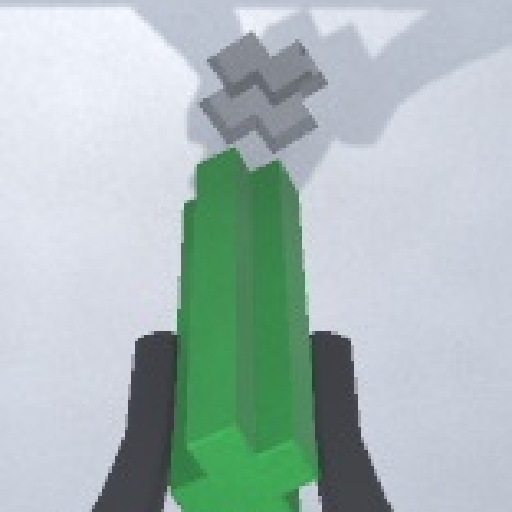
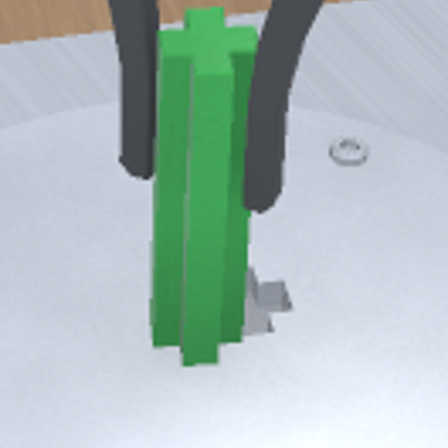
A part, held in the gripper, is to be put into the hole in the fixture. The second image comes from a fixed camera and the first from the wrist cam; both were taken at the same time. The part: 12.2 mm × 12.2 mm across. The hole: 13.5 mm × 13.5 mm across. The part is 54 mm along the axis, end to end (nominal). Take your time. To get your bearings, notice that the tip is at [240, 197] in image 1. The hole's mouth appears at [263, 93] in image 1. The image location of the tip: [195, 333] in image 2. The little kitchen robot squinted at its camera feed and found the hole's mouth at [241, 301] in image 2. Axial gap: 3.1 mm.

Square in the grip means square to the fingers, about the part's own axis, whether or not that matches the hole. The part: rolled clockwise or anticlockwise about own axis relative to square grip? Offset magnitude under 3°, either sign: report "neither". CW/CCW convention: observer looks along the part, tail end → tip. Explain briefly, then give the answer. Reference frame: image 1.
Across its tip, its midline runs from [193, 219] to [288, 174]
Square in the fingers, that would run from [187, 197] to [294, 196]
So it's rolled about 28° anticlockwise
So: Anticlockwise

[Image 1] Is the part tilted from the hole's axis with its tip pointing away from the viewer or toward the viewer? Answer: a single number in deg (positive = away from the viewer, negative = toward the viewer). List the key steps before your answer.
If it were straight, the part would be seen about 25° from end-on
It's seen about 27° from end-on
Its tail end leans 27 - 25 = 2° away from the viewer, so its tip points toward the viewer
So: -2

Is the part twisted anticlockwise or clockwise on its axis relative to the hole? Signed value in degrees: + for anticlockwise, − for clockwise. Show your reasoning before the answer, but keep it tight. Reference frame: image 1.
Across its tip, its midline runs from [193, 219] to [288, 174]
Matched to the hole, that would run from [196, 223] to [285, 169]
So it's rolled about 6° clockwise
So: -6

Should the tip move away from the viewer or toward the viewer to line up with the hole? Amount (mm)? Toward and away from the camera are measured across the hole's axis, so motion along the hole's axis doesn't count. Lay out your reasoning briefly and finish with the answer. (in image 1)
Image 1: tip at [240, 197], hole at [263, 93]
Image 2: tip at [195, 333], hole at [241, 301]
Let g be the gap along the axis, d the offset away from image 1's camera, and s the offset to the right in image 1
s ≈ -2.1 mm
In image 1 it looks 11.6 mm out along the axis: 0.37 g + 0.93 d + 0.01 s = 11.6
In image 2 it looks -4.7 mm out along the axis: 0.71 g - 0.66 d - 0.25 s = -4.7
Solving: g = 3.1 mm, d = 11.3 mm
So: 11.3 mm toward

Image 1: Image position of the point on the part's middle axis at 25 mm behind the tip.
[242, 311]

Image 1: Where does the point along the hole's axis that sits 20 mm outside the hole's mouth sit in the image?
[261, 167]

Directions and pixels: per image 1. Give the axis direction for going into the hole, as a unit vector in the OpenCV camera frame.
[0.01, -0.53, 0.85]

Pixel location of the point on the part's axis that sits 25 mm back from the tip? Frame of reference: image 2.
[201, 204]

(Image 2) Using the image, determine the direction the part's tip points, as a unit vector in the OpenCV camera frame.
[0.02, 0.70, 0.71]

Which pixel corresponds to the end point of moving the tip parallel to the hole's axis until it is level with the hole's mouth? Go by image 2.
[195, 349]

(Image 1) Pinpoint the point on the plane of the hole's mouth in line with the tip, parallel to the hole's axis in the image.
[241, 185]
